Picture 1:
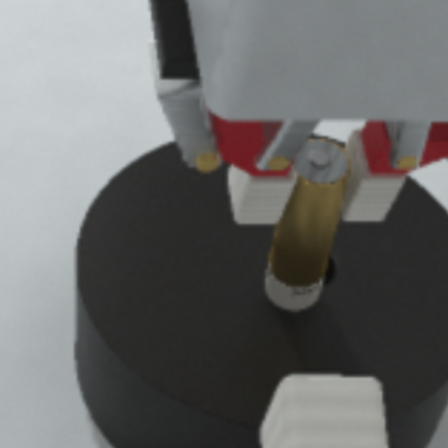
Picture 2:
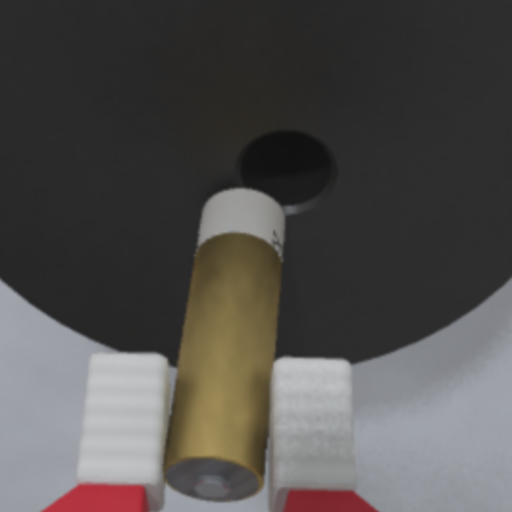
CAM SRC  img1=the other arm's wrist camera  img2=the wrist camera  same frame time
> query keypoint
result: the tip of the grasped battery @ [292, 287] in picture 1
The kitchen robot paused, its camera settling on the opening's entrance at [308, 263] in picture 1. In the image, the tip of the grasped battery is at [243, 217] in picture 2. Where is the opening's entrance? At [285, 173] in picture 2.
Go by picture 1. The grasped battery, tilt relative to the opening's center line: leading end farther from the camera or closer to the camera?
farther
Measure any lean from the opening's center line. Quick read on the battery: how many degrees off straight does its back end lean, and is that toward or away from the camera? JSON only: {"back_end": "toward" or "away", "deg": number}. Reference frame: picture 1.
{"back_end": "toward", "deg": 7}
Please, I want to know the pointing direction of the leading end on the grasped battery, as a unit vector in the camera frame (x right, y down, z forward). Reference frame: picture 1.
[0.03, 0.53, 0.84]
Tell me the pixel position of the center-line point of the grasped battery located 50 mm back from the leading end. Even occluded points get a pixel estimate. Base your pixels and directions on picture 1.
[319, 160]
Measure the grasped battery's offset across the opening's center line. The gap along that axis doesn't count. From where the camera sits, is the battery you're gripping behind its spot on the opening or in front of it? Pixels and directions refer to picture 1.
In front
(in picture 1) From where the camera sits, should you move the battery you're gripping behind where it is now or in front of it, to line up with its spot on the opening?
Behind
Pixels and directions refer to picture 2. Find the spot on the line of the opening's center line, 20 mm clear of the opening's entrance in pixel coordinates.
[285, 255]
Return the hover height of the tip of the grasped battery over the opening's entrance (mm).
0.9 mm
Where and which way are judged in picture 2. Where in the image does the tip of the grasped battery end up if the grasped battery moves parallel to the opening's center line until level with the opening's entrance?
[244, 214]
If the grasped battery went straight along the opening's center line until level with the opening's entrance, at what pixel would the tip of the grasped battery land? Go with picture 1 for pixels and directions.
[291, 290]
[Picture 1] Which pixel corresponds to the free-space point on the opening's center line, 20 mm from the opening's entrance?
[320, 209]
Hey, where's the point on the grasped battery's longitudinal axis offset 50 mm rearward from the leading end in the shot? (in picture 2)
[212, 481]
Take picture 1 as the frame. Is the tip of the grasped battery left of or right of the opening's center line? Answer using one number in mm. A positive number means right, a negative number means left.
-2.8
